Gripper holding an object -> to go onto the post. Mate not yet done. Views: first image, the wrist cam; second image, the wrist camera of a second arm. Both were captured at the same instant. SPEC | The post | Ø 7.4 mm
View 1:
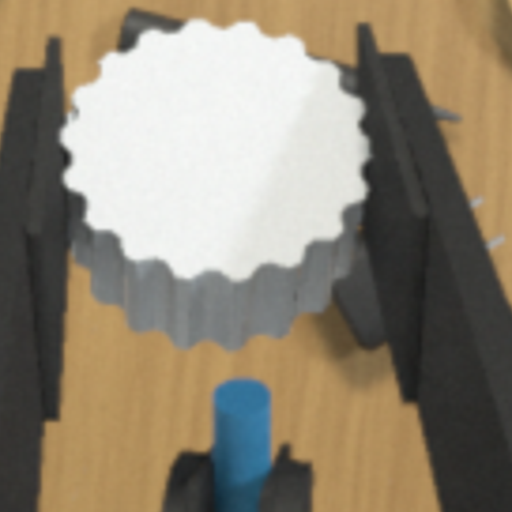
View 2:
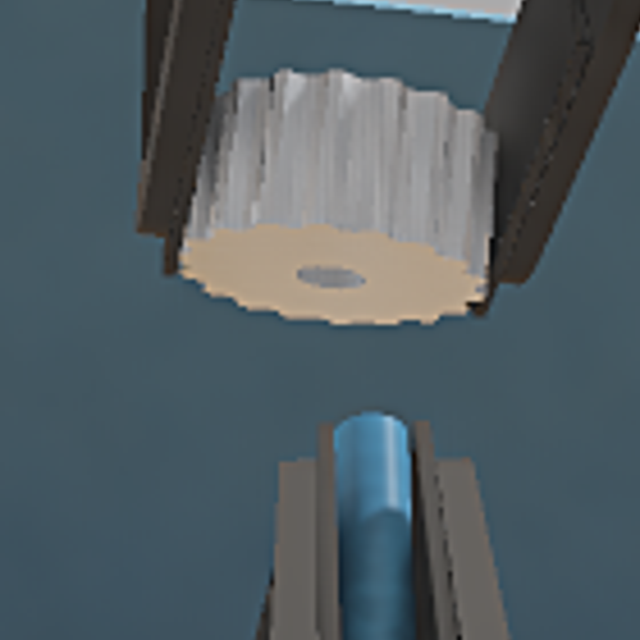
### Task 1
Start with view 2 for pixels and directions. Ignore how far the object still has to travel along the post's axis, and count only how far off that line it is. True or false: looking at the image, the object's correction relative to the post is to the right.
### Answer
True

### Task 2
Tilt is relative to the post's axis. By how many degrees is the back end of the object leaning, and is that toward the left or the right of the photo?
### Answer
7°, toward the right.

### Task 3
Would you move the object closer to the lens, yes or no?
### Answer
Yes

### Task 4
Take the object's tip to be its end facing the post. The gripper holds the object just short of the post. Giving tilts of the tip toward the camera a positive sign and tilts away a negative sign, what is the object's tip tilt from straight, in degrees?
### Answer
-25°

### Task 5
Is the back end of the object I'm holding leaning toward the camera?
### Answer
Yes.

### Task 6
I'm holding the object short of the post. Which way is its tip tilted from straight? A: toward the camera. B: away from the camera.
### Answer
B
